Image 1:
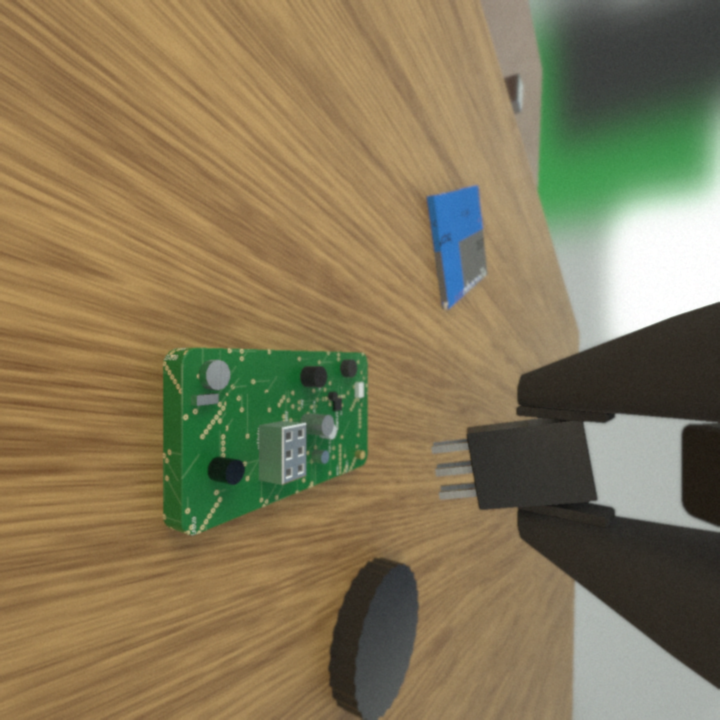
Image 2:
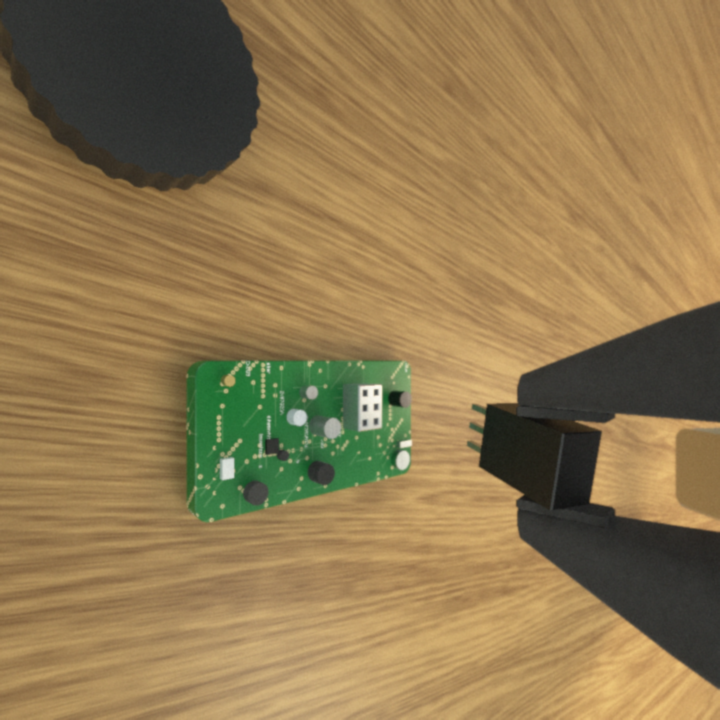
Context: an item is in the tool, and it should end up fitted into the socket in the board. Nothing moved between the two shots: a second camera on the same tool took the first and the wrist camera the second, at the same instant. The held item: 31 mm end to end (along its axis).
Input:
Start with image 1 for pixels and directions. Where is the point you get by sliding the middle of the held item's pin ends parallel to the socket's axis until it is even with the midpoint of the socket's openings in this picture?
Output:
(293, 449)
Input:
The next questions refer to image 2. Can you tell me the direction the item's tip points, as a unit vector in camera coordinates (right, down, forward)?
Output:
[-0.39, -0.16, 0.91]
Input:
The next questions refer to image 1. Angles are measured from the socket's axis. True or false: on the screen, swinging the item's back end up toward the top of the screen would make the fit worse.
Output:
True
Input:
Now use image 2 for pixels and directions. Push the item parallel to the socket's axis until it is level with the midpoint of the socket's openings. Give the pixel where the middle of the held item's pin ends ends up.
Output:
(373, 410)
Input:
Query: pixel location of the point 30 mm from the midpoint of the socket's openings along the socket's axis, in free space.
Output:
(439, 416)
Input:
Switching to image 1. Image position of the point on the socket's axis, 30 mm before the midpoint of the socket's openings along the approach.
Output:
(389, 466)
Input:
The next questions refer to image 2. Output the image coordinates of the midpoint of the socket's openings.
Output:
(371, 407)
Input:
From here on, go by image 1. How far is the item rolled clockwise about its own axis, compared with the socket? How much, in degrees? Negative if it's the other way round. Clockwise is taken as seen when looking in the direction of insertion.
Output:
0
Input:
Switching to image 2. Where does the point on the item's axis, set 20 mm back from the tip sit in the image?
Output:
(535, 451)
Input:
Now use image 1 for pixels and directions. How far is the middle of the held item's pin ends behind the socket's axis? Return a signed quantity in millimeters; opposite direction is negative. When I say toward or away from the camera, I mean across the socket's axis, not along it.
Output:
-1
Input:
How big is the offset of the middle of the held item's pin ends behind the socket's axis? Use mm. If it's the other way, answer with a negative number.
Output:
-1
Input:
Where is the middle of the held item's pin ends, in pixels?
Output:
(436, 469)
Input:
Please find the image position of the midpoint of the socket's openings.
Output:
(295, 452)
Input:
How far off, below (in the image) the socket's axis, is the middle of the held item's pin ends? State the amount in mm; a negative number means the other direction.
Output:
-1
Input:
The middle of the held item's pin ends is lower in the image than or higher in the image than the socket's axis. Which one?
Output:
higher
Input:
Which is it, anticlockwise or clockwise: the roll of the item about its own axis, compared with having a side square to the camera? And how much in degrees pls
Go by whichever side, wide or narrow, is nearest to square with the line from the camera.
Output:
12° anticlockwise
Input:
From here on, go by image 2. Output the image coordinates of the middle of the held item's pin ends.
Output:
(479, 424)
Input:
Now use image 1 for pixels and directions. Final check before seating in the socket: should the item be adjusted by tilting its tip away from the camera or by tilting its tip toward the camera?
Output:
It should be adjusted by tilting its tip 14° away from the camera.
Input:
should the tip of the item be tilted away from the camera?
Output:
yes
